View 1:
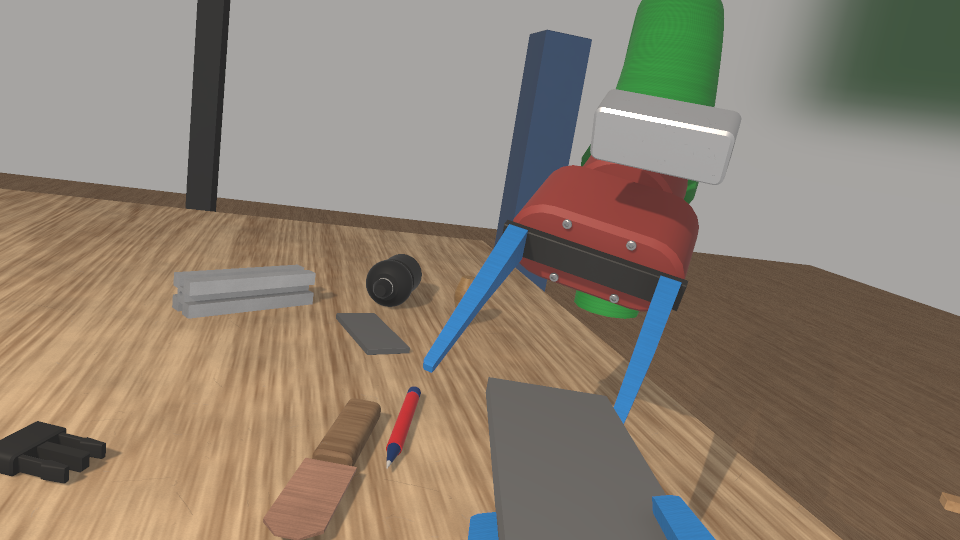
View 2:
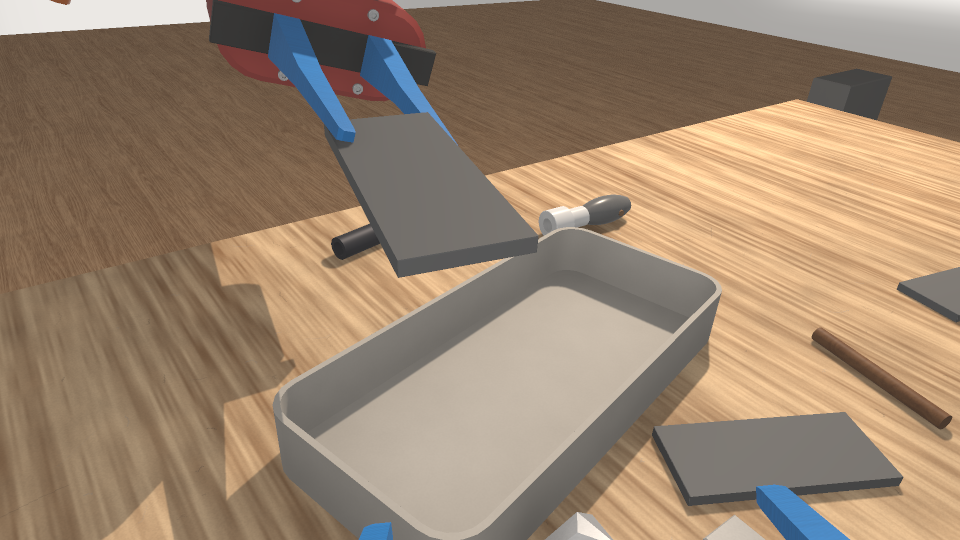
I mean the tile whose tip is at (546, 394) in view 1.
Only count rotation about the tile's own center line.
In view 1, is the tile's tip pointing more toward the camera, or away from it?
Away
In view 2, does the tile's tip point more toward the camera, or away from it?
Toward
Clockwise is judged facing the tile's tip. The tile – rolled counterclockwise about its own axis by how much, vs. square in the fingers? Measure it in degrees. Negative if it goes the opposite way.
+15
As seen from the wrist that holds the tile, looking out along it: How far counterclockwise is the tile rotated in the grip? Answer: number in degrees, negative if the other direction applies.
-15
